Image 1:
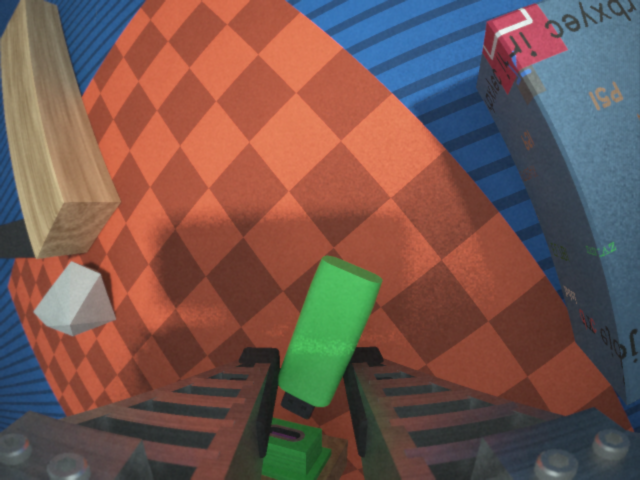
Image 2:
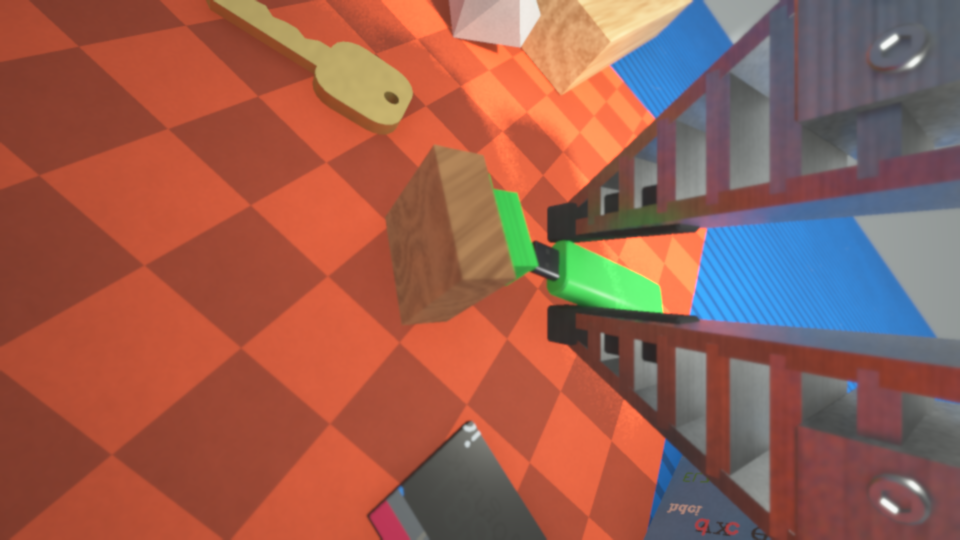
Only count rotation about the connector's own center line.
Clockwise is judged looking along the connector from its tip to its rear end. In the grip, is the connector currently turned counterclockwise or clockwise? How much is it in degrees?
counterclockwise, 22°
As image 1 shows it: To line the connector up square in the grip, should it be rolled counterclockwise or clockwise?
counterclockwise
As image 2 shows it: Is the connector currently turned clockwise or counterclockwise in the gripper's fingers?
counterclockwise
